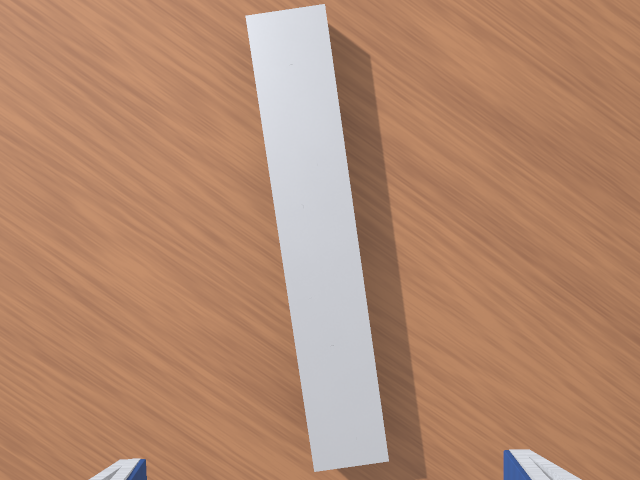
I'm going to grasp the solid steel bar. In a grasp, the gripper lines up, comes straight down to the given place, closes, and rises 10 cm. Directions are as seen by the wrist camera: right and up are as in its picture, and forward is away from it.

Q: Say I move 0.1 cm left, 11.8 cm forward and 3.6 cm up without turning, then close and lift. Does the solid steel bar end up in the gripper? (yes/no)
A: yes

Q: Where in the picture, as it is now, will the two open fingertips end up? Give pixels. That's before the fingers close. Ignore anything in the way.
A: (240, 259) and (399, 255)

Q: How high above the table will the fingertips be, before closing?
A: 0.7 cm
